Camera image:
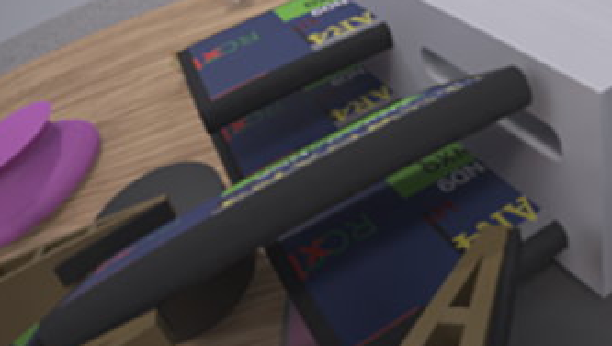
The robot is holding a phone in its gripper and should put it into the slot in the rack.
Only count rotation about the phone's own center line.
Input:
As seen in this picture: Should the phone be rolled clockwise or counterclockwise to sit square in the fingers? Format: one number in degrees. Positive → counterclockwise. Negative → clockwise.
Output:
-13
